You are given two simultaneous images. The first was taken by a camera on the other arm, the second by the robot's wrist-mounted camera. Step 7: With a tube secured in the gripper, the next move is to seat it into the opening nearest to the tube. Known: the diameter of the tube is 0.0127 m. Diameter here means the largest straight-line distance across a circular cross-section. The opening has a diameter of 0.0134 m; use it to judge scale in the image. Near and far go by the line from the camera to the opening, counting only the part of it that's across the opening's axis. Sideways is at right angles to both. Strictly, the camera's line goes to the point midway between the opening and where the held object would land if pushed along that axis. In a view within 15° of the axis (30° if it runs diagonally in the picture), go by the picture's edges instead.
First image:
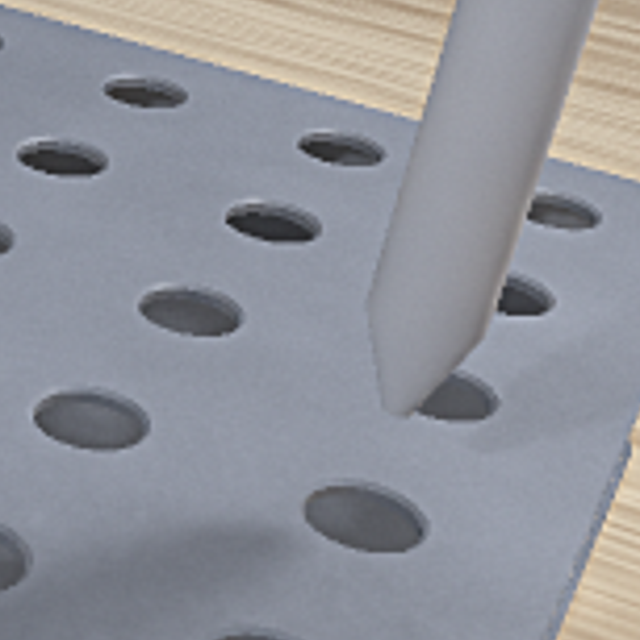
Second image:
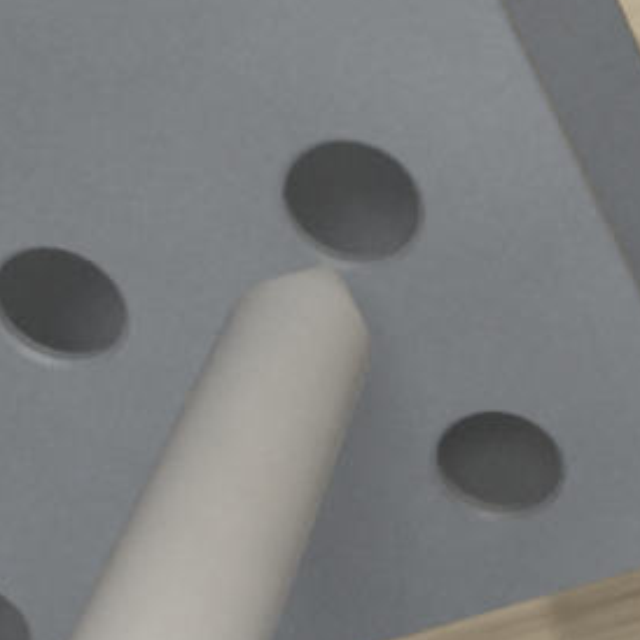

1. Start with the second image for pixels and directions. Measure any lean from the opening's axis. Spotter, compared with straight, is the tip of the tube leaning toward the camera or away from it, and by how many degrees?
Away from the camera, 2°
